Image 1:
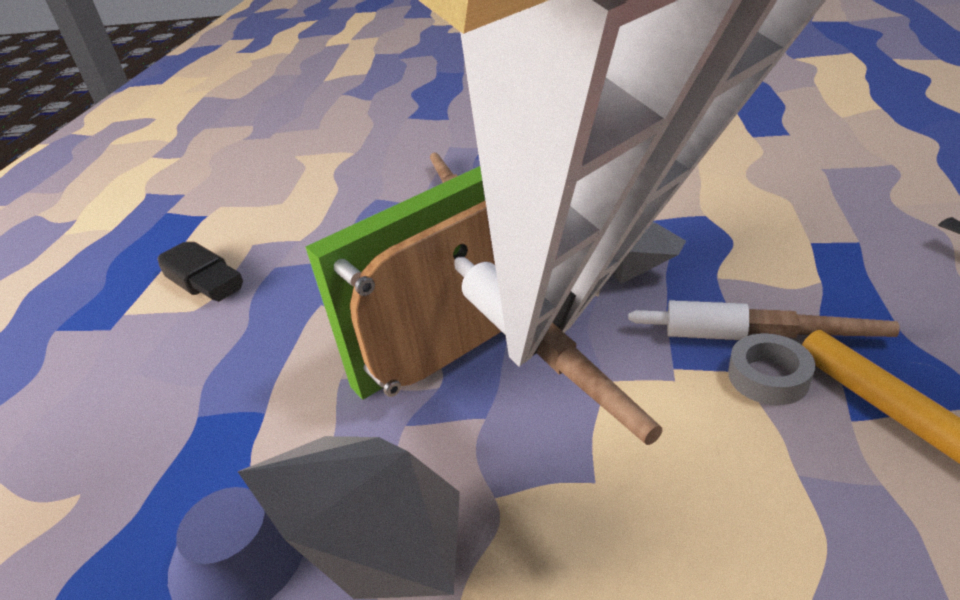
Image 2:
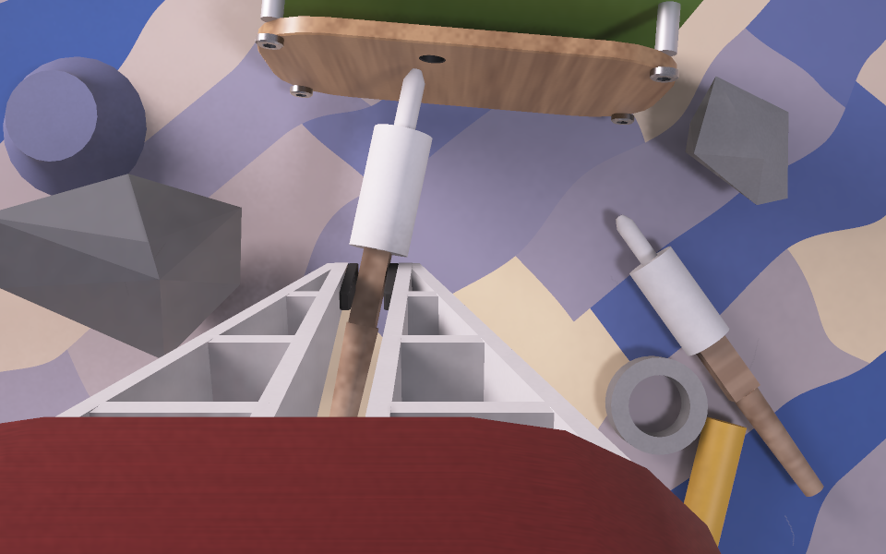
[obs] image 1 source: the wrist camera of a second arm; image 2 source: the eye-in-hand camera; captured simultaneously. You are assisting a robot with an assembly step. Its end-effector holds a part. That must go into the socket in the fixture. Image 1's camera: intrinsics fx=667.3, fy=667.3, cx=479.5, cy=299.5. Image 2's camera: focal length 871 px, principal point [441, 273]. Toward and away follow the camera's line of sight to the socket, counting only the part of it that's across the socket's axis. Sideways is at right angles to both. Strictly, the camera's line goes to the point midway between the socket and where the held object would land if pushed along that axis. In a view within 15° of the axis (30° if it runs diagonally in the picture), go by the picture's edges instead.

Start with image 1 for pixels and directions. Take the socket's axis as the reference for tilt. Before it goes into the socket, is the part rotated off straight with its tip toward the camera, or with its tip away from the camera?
It's rotated with its tip away from the camera.
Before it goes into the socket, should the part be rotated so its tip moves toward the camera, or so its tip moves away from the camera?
It should be rotated so its tip moves toward the camera.
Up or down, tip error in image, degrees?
Up 5°
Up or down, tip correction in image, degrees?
Down 5°
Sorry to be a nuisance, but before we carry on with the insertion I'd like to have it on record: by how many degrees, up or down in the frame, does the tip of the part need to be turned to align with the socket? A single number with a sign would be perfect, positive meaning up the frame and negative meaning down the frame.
-5°
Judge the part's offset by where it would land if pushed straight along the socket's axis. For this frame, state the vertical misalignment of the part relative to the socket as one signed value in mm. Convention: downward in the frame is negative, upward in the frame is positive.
-2.9 mm
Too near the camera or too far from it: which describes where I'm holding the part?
Too near the camera.
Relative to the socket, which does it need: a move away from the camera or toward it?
away
